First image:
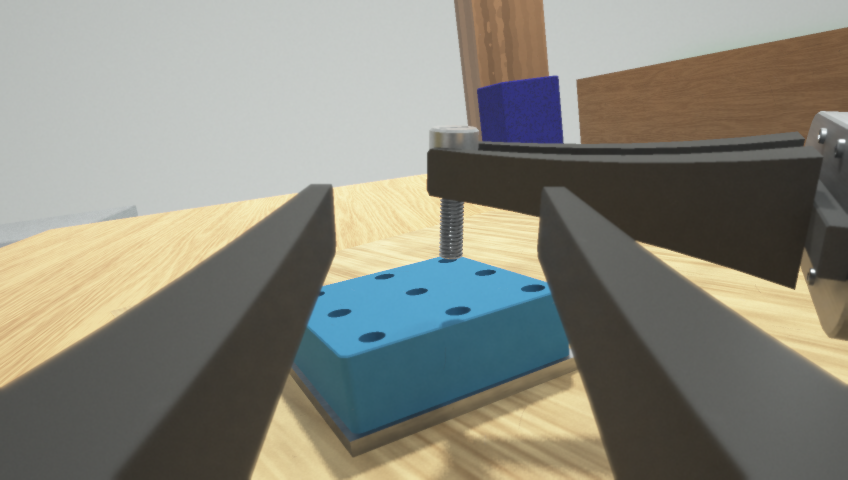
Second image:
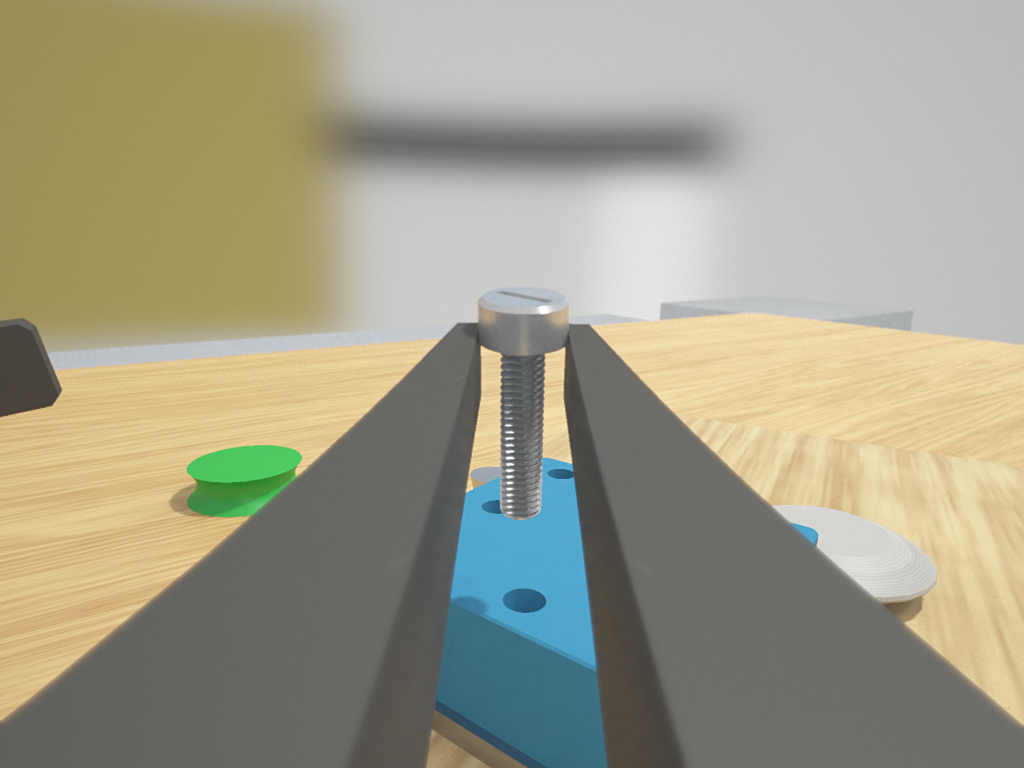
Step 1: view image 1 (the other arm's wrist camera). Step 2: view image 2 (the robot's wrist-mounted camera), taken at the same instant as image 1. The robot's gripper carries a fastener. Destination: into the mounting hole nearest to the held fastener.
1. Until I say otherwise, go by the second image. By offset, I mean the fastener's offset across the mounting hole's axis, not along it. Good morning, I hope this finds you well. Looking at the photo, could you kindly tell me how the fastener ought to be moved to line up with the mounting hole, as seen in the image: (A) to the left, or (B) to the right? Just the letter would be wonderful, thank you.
B

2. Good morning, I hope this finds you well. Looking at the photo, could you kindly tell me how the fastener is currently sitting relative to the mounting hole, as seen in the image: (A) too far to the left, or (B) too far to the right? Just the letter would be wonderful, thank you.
A

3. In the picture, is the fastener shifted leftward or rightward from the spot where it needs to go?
It's shifted leftward.

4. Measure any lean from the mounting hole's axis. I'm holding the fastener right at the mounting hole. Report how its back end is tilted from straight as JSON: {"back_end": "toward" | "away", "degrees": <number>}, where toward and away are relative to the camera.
{"back_end": "toward", "degrees": 9}

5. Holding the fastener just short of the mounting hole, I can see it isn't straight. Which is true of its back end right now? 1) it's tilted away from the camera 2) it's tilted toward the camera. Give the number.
2
